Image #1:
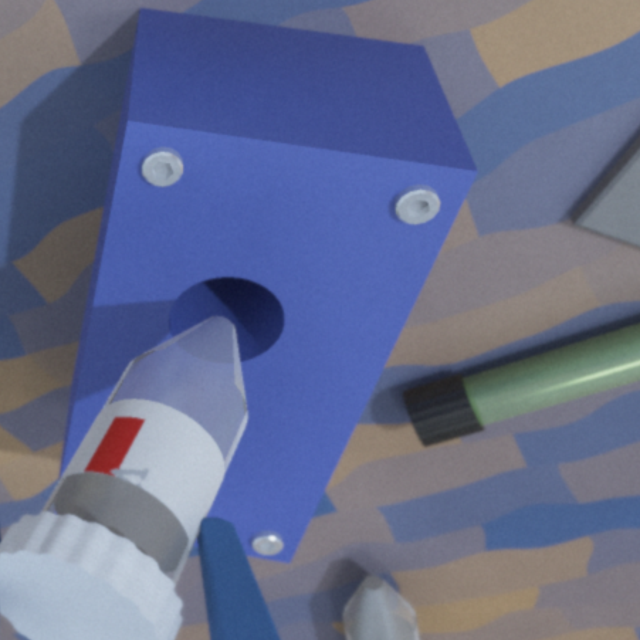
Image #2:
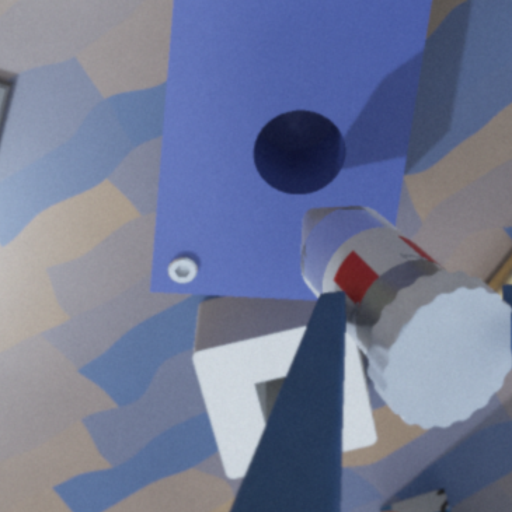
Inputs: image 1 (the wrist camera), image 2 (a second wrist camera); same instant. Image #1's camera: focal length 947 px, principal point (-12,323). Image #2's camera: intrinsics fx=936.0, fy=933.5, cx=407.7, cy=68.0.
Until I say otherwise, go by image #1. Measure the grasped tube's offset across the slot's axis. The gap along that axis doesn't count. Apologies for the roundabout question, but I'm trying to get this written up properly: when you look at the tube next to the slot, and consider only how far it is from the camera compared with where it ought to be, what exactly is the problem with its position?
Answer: It's too close to the camera

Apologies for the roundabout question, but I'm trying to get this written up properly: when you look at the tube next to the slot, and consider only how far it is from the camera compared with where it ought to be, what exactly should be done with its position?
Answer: Move it farther from the camera

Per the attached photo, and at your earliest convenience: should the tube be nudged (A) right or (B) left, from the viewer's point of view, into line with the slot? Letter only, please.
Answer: A

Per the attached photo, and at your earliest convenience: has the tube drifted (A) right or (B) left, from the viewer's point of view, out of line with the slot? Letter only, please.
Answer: B

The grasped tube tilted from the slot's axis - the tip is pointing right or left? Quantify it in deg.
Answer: 19 deg right

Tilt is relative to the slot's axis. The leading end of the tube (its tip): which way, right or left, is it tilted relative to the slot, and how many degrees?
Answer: Right, 19°
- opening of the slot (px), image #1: (225,321)
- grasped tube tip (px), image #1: (220,327)
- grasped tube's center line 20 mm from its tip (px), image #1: (167,432)
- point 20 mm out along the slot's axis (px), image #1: (229,420)
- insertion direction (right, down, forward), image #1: [0.16, -0.64, 0.75]
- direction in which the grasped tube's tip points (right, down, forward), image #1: [0.47, -0.62, 0.63]
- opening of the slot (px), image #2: (299,153)
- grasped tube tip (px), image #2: (313,218)
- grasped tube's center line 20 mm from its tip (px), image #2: (362,268)
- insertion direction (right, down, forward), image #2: [-0.15, -0.31, 0.94]
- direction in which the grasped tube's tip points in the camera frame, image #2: [-0.47, -0.24, 0.85]
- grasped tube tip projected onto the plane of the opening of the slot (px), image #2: (309,191)
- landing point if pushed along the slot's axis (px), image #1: (218,279)

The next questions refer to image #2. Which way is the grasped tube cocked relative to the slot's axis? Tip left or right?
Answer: left

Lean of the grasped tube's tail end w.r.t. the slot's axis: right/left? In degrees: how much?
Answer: 19 deg right
